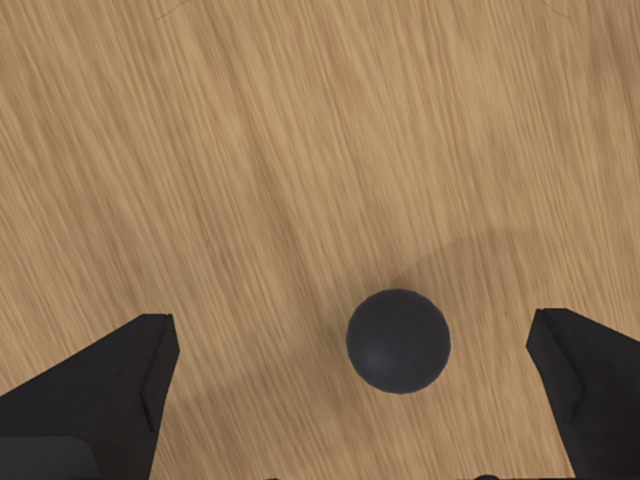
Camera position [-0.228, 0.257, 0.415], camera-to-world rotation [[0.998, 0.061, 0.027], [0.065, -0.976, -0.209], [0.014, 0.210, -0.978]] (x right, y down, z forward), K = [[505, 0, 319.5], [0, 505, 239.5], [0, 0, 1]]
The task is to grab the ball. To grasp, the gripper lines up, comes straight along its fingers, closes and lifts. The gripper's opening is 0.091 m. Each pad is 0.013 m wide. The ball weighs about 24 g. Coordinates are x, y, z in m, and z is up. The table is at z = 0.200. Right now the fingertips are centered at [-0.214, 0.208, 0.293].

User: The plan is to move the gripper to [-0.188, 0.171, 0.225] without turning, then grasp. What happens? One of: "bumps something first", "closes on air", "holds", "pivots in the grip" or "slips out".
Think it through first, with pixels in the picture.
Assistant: Open fingertips: [286, 356] and [509, 352]
Their height above the table: 0.025 m
Way in: clear.
The fingers overlap it by 0.017 m from their tips.
Width at the pads: 0.040 m
Once gripped, the pads press on it about 10° from head-on.
Weight: about 24 g
Center of mass: [397, 340]
The pads can hold that.
Answer: holds
